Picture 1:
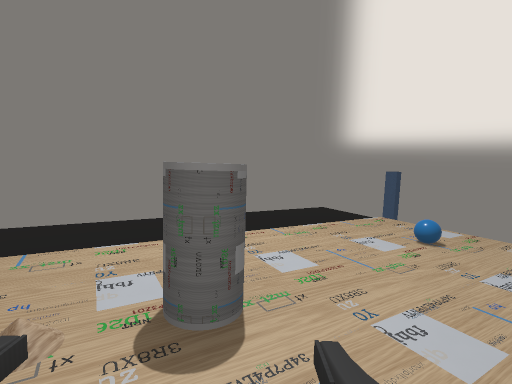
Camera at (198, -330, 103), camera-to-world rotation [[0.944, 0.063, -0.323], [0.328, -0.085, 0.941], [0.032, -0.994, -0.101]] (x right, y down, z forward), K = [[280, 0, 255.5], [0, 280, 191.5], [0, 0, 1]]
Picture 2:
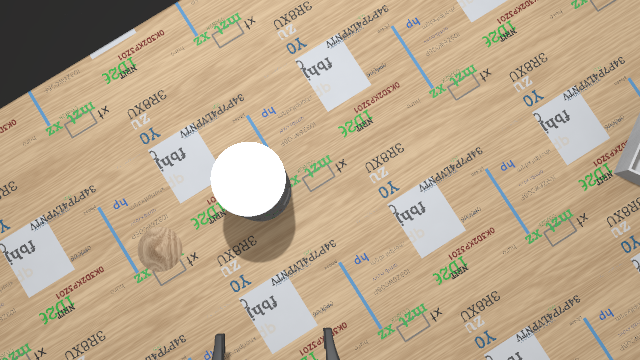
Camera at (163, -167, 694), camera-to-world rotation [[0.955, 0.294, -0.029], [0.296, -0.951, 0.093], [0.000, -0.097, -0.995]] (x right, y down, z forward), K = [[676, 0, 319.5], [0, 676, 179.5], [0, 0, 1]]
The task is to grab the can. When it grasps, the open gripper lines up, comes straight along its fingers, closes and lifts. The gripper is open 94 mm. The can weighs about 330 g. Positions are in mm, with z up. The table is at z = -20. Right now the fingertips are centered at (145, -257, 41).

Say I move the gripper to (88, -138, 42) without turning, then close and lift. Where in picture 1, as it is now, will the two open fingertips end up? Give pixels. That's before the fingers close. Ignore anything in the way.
(142, 236) and (260, 239)

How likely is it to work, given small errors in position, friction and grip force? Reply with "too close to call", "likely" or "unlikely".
likely

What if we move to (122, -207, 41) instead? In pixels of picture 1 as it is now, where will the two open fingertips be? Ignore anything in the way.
(100, 277) and (280, 282)

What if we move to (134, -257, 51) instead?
(4, 310) and (282, 316)
